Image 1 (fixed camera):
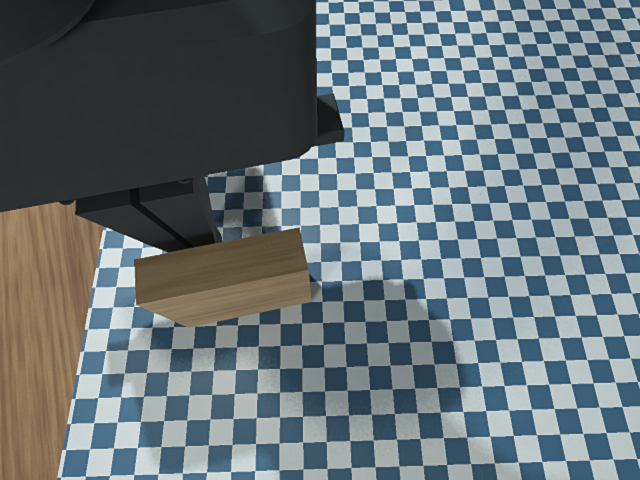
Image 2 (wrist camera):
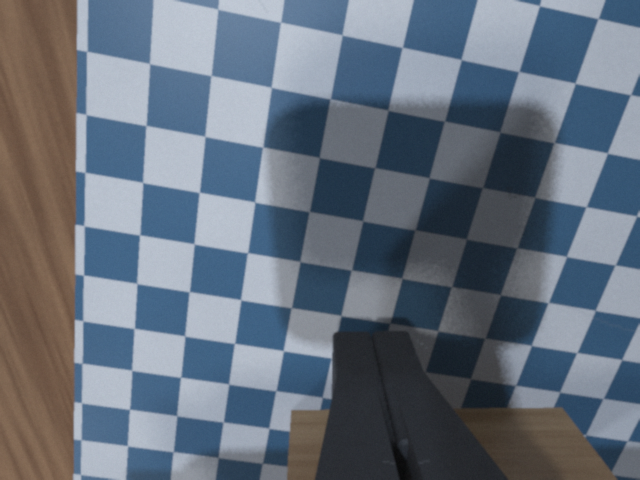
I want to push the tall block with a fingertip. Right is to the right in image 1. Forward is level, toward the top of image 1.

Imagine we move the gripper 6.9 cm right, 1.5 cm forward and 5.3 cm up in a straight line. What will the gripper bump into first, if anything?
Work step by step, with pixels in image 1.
Path of the gripper's tip: (208, 250) to (344, 175)
Height above the table: 0.9 cm to 6.2 cm
Nothing is in the way.
Answer: Nothing
